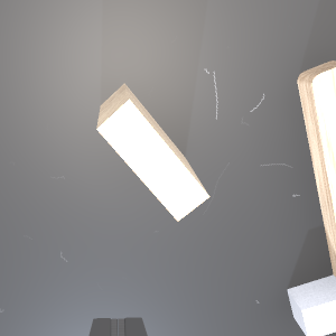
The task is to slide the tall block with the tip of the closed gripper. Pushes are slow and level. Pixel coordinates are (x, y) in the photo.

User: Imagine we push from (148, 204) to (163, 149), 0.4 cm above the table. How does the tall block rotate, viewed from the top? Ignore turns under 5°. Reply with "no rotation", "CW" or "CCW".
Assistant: CCW
